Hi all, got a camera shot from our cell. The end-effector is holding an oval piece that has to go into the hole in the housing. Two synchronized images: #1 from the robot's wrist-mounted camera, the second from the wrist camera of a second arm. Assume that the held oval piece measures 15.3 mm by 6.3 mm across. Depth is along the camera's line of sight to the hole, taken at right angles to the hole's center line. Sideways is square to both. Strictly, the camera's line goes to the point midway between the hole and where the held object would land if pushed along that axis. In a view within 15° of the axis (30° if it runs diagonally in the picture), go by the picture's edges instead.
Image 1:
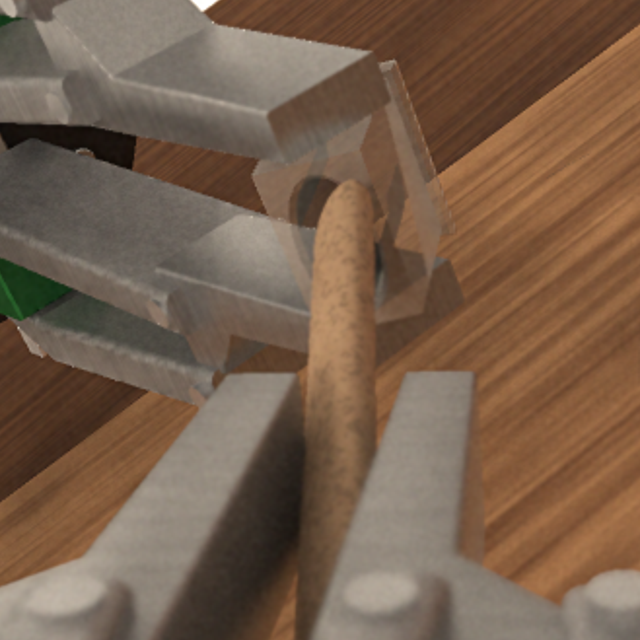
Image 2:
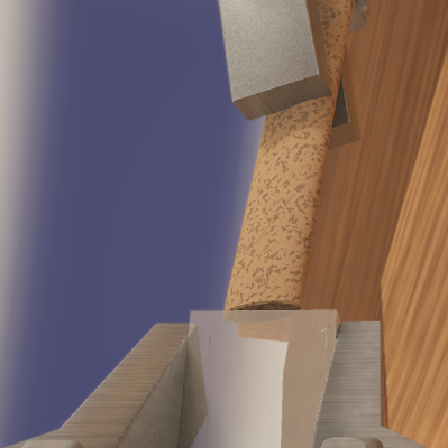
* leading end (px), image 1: (343, 236)
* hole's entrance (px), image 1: (339, 246)
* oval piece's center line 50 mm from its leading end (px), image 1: (338, 529)
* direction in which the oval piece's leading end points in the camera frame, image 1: [-0.15, -0.54, 0.83]
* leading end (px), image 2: (260, 313)
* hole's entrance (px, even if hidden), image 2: (271, 323)
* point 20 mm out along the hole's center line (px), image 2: (278, 209)
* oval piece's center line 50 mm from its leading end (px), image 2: (306, 76)
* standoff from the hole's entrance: 0.24 cm
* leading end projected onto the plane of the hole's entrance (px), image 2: (259, 327)
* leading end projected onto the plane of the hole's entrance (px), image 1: (347, 227)
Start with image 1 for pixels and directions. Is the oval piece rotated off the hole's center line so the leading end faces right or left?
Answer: left
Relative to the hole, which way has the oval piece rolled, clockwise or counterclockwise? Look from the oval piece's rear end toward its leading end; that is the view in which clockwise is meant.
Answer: clockwise
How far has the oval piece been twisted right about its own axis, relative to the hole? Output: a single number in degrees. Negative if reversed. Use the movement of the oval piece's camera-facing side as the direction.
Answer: 29
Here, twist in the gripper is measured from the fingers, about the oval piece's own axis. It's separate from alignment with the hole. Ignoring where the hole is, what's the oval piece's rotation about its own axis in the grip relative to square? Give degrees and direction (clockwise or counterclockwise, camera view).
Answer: 15° clockwise
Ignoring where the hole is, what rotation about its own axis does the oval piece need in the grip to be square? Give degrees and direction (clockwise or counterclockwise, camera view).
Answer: 15° counterclockwise
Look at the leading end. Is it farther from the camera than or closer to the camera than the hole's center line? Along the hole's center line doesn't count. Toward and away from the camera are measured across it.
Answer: closer
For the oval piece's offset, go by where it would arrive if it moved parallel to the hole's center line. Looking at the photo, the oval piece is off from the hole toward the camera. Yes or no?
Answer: Yes
